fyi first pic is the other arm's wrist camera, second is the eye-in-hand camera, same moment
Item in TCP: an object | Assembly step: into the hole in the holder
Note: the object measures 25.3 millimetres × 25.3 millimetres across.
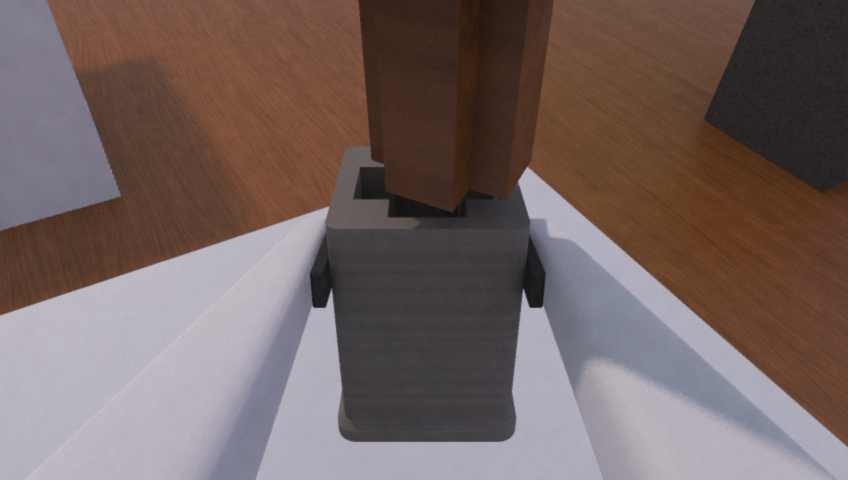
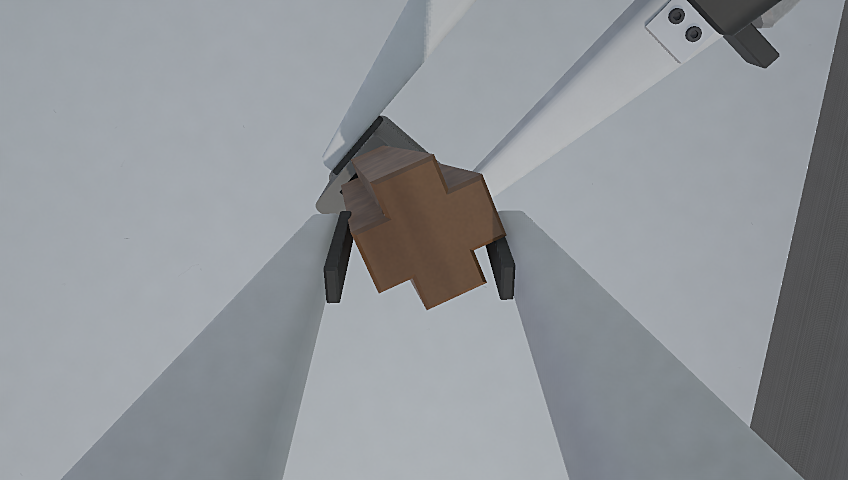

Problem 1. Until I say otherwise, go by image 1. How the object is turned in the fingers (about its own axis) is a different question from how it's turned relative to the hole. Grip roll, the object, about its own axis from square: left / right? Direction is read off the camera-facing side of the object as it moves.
right
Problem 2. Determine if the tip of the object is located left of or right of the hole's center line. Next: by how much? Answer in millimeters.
4.3 mm right
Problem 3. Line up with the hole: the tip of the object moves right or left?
left
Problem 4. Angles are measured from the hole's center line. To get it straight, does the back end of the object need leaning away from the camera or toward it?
Away from the camera
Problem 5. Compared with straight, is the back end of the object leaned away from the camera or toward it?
Toward the camera
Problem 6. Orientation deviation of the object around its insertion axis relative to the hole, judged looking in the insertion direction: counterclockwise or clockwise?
clockwise
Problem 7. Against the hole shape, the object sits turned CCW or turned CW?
CW
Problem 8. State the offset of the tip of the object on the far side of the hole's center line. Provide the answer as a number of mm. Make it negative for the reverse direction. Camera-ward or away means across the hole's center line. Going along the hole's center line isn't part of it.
-5.9
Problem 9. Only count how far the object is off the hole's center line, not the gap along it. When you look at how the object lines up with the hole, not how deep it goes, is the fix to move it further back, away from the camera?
Yes
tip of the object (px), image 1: [451, 163]
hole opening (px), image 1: [427, 182]
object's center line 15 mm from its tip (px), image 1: [453, 86]
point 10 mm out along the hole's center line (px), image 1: [427, 132]
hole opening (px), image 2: [380, 201]
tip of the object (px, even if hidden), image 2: [381, 186]
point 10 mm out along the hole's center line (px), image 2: [379, 209]
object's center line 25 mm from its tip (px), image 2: [388, 193]
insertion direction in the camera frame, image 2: [-0.02, -0.31, 0.95]
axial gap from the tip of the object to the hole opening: 6.6 mm
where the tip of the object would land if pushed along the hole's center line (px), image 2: [382, 182]
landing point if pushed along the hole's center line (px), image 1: [450, 197]
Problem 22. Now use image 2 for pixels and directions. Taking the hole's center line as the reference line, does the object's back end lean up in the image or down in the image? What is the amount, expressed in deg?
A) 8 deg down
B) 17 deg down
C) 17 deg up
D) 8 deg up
D
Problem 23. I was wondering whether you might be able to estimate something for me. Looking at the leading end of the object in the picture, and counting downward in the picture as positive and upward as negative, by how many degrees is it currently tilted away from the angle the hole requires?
+8°
